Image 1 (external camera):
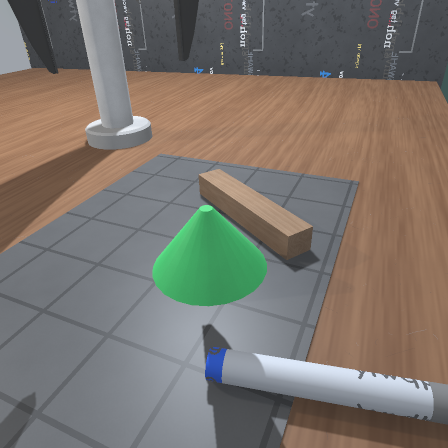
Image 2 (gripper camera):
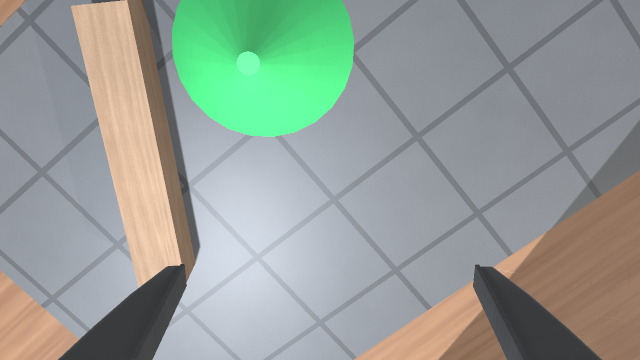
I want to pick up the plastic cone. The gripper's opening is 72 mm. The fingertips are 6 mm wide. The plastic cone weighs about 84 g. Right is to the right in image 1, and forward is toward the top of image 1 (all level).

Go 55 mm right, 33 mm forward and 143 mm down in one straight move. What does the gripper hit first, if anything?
The bar
